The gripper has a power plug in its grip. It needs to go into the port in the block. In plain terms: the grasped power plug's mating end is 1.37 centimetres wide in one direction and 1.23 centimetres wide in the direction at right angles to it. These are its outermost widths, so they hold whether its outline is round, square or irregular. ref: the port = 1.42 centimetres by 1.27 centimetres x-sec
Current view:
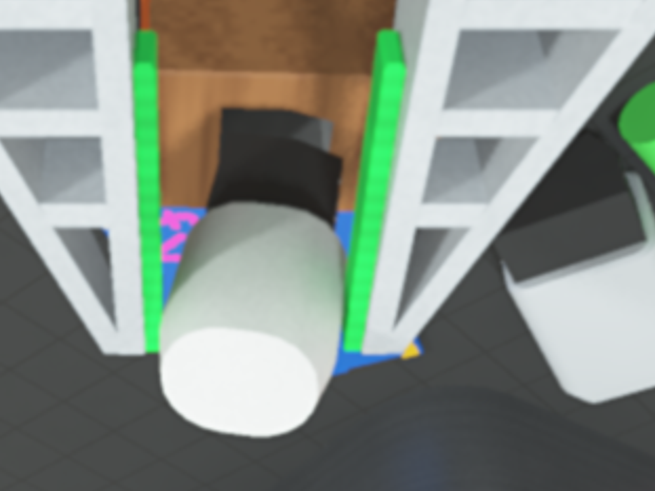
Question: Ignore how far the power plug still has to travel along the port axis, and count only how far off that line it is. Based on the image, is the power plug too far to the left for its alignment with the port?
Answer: No
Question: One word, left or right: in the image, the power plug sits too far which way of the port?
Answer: right
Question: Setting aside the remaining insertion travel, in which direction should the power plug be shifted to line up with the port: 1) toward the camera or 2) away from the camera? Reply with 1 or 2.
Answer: 2
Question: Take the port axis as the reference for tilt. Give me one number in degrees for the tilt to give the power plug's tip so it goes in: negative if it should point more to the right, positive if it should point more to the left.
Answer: +8.6°
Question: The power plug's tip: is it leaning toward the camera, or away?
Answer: away
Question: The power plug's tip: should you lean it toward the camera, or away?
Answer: toward
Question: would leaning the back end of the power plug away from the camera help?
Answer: yes
